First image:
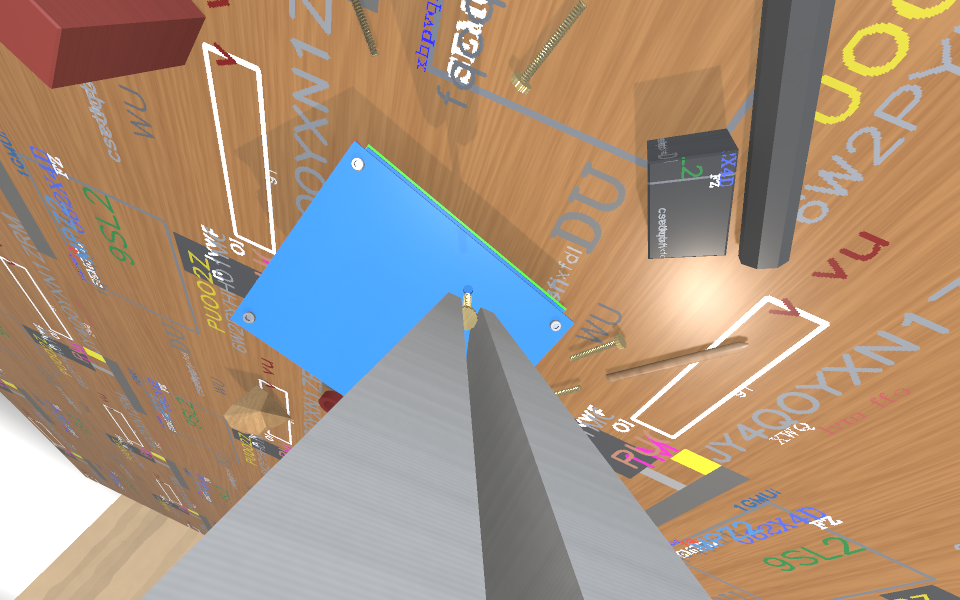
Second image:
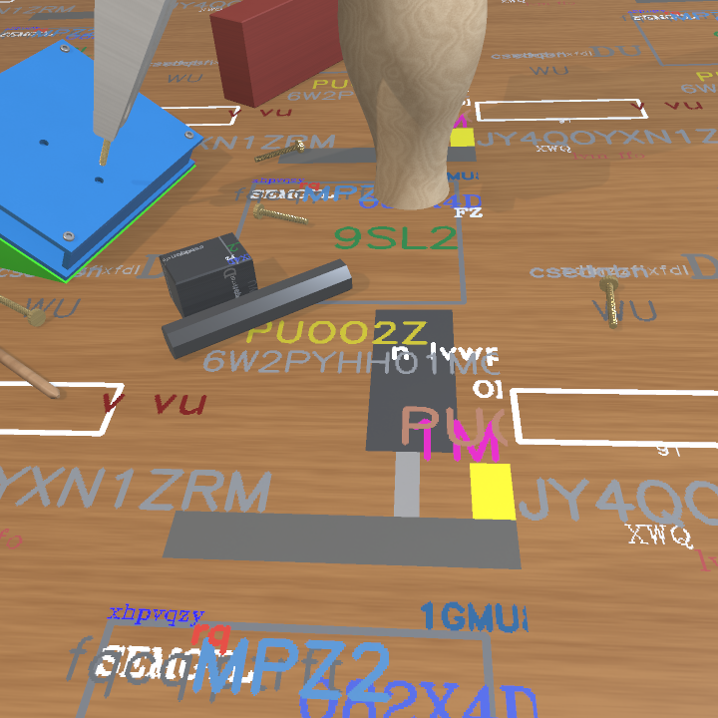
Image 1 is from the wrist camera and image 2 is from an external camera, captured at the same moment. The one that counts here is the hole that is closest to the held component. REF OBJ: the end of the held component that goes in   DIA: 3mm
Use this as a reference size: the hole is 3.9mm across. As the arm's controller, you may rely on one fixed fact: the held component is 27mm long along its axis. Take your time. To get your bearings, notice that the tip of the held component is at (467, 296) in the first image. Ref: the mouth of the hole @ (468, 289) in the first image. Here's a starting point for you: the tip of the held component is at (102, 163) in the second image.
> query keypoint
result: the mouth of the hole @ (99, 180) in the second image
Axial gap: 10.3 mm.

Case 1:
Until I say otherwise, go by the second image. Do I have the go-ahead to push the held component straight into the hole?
Yes. It's lined up and straight, so slide it straight in.
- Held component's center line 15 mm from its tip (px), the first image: (466, 308)
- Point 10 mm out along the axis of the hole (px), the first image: (467, 296)
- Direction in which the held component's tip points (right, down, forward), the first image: [-0.02, -0.26, 0.96]
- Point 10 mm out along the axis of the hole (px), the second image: (102, 164)
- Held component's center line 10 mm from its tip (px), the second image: (106, 147)
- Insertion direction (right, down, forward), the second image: [-0.42, 0.51, 0.75]
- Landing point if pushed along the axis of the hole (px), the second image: (98, 180)
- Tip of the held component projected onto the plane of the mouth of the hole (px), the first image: (467, 290)

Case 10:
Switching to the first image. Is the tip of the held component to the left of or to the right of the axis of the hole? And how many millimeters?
0 mm
